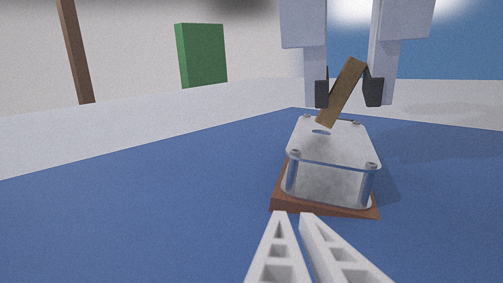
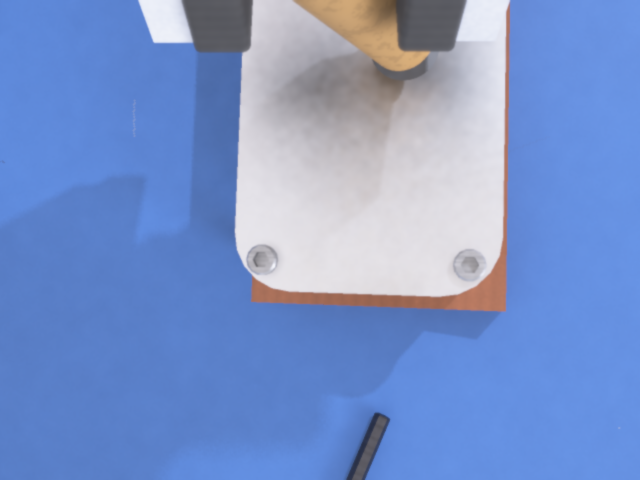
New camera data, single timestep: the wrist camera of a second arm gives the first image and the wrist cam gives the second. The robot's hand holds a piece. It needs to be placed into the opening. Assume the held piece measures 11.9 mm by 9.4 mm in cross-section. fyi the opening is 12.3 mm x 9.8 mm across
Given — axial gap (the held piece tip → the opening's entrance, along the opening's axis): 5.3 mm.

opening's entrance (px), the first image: [321, 132]
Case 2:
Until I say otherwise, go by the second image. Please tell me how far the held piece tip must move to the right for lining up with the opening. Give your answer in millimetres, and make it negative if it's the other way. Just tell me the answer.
0.0
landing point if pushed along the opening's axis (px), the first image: [321, 132]
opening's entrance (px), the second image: [404, 46]
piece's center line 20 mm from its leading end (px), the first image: [338, 96]
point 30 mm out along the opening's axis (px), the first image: [329, 85]
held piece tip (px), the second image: [403, 36]
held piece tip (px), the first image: [322, 124]
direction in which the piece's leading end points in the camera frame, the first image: [-0.39, 0.85, 0.35]
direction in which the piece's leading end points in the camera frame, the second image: [0.47, 0.06, 0.88]
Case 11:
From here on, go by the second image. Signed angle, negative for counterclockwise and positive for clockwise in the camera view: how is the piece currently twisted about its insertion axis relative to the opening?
-2°
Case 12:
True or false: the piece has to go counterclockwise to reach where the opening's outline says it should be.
False.
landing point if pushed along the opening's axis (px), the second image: [404, 47]
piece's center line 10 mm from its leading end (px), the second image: [380, 16]
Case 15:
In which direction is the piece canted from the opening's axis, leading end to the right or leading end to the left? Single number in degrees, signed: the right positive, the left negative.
18
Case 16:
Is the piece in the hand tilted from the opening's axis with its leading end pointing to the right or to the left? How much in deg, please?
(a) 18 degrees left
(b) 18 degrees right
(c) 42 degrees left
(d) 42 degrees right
b
